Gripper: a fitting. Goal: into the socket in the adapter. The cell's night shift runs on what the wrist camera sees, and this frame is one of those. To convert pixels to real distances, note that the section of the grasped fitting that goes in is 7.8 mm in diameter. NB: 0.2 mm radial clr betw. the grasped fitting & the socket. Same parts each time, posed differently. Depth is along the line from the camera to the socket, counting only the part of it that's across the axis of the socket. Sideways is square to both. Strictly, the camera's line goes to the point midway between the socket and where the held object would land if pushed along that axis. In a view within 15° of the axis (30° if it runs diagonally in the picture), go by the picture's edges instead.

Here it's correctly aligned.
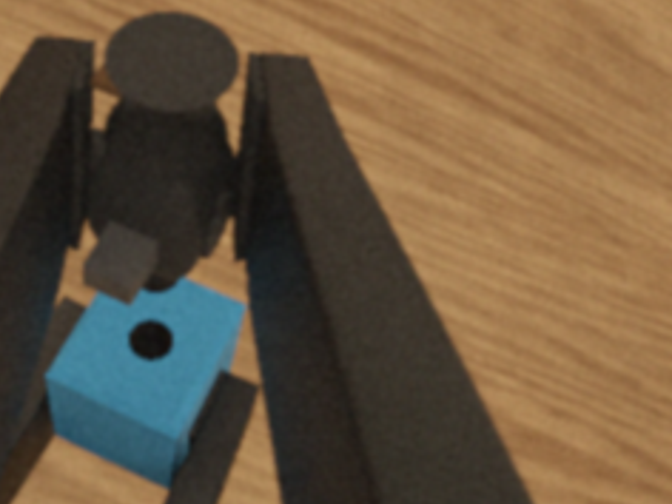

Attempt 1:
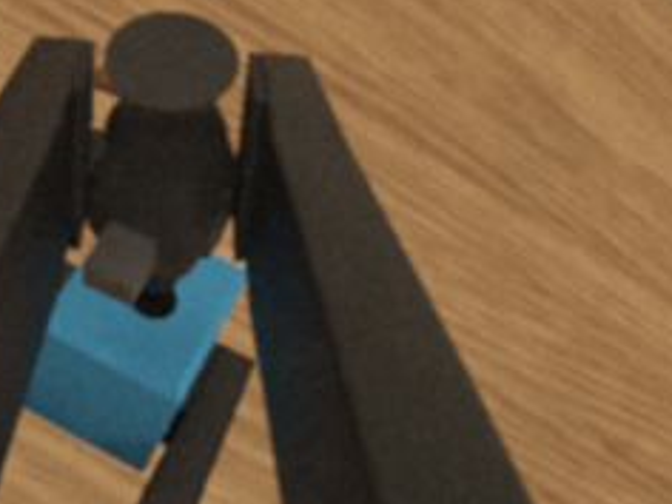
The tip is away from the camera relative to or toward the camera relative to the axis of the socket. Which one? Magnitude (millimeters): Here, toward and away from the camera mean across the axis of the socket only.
0.8 mm toward

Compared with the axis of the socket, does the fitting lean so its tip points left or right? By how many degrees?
8° right

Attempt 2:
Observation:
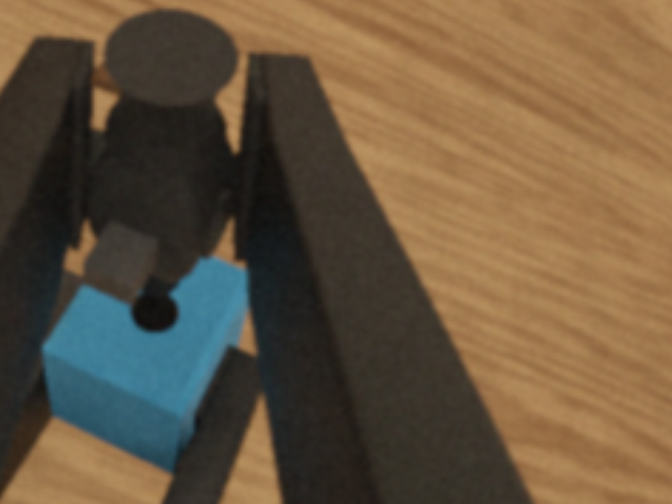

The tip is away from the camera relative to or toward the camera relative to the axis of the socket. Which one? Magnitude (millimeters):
0.0 mm

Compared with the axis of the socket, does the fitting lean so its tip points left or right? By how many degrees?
0°

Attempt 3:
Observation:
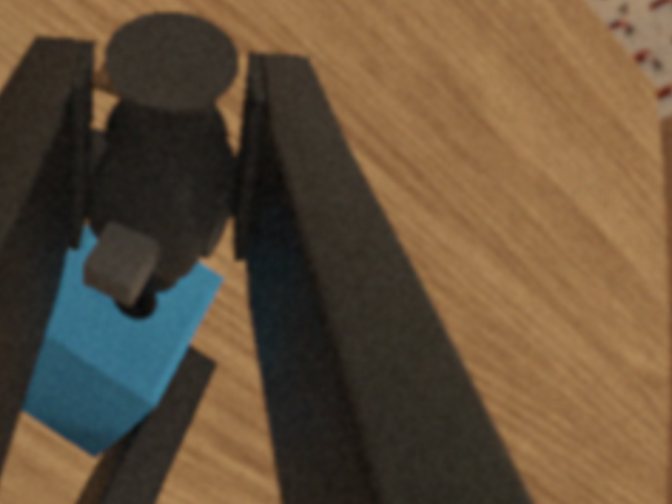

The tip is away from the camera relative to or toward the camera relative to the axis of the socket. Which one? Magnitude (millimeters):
1.6 mm toward

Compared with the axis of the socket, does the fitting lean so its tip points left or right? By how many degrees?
17° right

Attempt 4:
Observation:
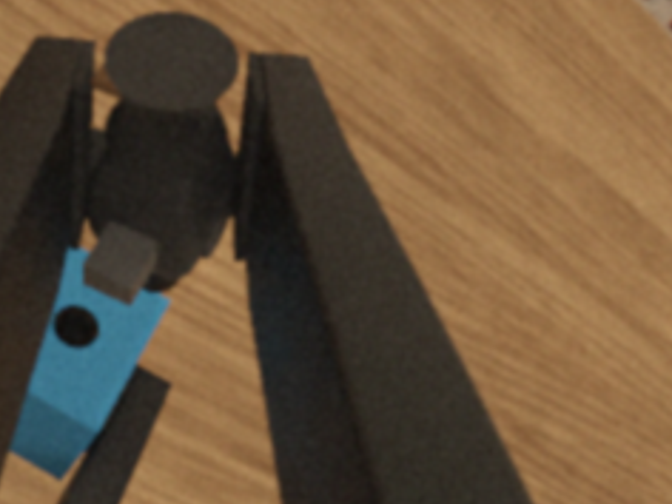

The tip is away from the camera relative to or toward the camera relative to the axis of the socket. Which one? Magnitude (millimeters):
4.8 mm away

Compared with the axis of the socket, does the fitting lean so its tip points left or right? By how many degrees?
14° right

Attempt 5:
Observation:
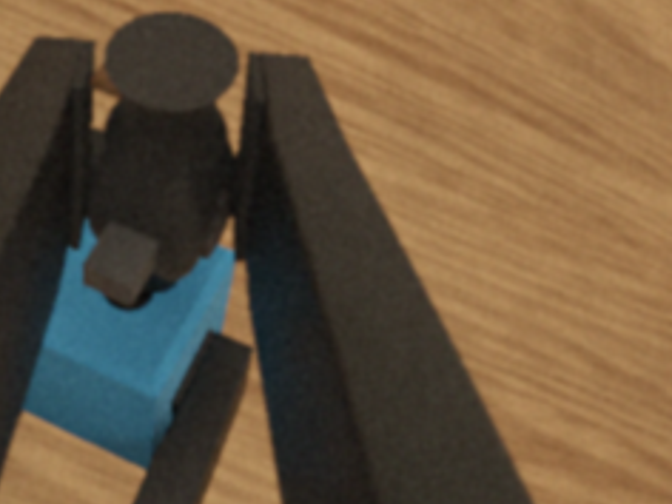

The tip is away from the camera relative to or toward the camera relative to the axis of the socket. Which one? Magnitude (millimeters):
2.5 mm away

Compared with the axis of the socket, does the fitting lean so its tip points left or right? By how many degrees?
0°

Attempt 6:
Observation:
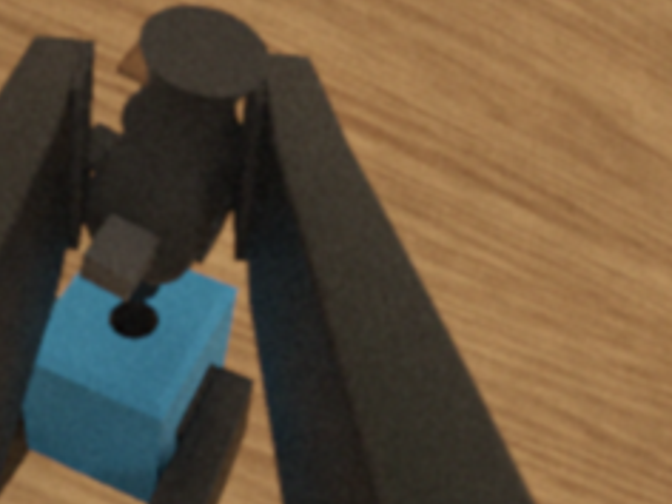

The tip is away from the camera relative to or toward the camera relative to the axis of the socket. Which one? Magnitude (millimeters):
0.1 mm toward

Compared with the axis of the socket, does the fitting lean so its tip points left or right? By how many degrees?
8° left

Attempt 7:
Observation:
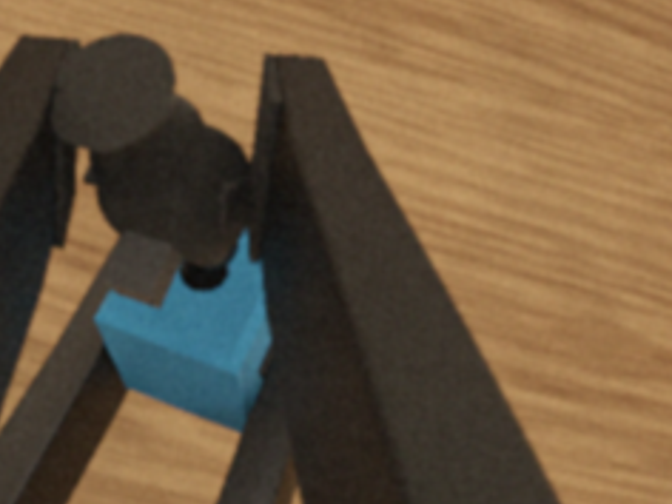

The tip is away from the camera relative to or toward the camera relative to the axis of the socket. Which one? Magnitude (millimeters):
0.5 mm away

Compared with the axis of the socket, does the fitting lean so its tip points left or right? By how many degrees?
10° right
